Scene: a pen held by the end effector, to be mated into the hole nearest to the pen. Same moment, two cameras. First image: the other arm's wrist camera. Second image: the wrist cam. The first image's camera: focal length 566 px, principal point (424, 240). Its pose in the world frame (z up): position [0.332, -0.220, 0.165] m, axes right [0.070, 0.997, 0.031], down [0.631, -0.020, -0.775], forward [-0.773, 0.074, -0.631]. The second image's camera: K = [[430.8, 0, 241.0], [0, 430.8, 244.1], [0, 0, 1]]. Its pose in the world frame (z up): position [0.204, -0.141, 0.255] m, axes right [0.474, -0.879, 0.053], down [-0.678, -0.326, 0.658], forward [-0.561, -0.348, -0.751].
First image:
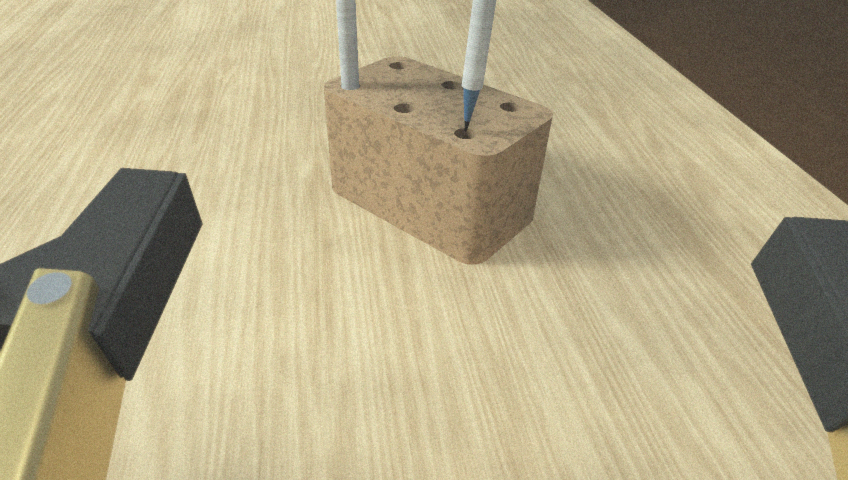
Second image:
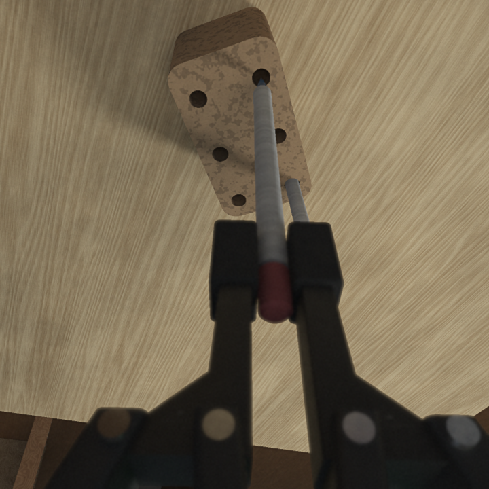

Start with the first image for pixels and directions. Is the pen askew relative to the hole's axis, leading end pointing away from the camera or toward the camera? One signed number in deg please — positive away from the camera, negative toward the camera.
-2
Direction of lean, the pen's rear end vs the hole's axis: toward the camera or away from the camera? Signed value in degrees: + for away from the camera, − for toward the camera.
+2
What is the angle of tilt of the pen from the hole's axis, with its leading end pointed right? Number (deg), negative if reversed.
-3
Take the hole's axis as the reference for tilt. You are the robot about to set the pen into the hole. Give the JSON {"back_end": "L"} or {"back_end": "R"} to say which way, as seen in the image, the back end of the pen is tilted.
{"back_end": "R"}
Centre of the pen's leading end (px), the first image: (465, 131)
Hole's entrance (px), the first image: (465, 133)
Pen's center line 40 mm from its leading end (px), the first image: (482, 15)
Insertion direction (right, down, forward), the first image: [-0.03, 0.78, 0.63]
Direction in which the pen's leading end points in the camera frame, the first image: [-0.09, 0.79, 0.60]
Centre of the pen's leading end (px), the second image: (261, 78)
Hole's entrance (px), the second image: (261, 77)
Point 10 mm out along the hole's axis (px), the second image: (263, 86)
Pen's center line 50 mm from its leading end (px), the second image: (264, 132)
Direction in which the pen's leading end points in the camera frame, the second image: [0.01, -0.66, 0.75]
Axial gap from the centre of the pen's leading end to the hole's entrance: 1.0 mm
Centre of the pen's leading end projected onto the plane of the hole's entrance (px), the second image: (261, 77)
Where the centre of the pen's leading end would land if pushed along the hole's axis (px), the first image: (465, 133)
